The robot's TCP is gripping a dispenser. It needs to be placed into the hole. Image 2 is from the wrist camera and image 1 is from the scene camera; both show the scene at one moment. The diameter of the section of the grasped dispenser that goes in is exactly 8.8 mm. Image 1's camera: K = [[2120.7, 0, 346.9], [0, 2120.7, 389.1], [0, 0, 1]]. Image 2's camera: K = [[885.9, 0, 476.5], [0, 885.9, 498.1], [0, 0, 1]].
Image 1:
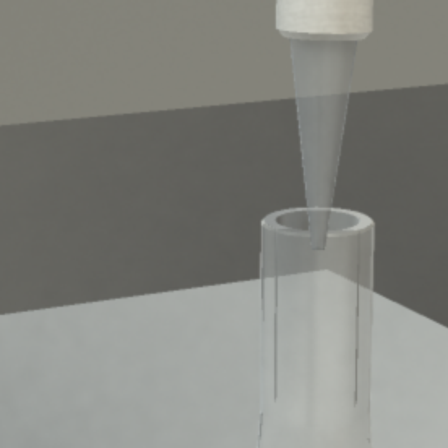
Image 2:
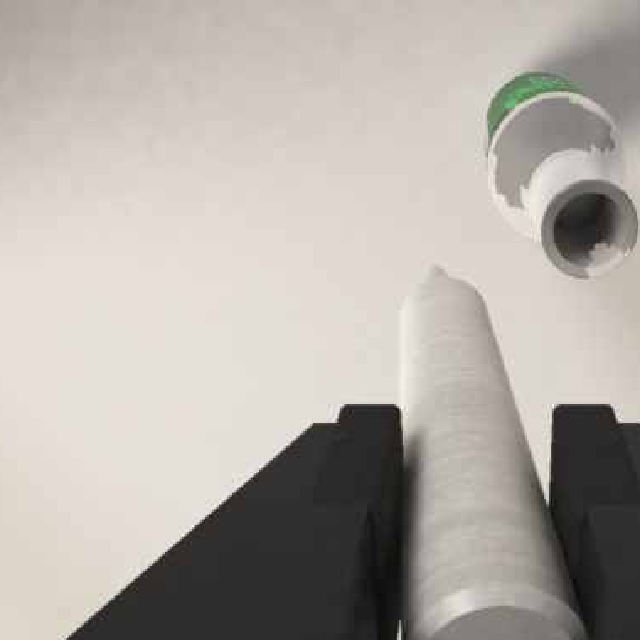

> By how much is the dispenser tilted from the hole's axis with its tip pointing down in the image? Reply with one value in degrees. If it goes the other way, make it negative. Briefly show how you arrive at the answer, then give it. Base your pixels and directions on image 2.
Tip at (436,270)
50 mm back along its center line: (452,374)
If it were straight, that would be at (419,376)
The difference has a component of 1.7 px up in the image
At about 7.99 px/mm, that's 1.7 / 7.99 = 0.2 mm
Its back end leans asin(0.2 / 50) = 0° that way
So: 0

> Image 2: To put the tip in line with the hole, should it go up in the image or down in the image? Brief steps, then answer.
Tip at (436,270), hole at (589,230)
Gap along the axis ≈ 2.8 mm
Pushed straight in, it lands at (437,266)
Its miss has a component of 35.3 px down in the image
Scale that way ≈ 6.0 px/mm
Offset = 35.3 / 6.0 = 5.9 mm
So: Up

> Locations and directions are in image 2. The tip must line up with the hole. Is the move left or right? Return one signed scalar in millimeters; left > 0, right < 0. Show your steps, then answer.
Tip at (436,270), hole at (589,230)
Gap along the axis ≈ 2.8 mm
Pushed straight in, it lands at (437,266)
Its miss has a component of 151.8 px left
Scale that way ≈ 5.92 px/mm
Offset = 151.8 / 5.92 = 25.6 mm
So: -25.6

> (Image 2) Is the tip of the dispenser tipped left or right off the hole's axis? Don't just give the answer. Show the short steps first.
Tip at (436,270)
50 mm back along its center line: (452,374)
If it were straight, that would be at (419,376)
The difference has a component of 32.8 px right
At about 8.46 px/mm, that's 32.8 / 8.46 = 3.9 mm
Its back end leans asin(3.9 / 50) = 4° that way, so its tip points left
So: Left

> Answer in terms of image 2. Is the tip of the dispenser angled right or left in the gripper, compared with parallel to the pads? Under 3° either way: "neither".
Left
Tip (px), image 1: (318,249)
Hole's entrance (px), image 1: (317,220)
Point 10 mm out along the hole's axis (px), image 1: (318,152)
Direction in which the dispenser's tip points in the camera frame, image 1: [-0.03, 0.97, 0.25]
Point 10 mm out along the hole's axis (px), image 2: (596,244)
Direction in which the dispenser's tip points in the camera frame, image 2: [-0.08, -0.47, 0.88]
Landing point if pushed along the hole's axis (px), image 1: (318,269)
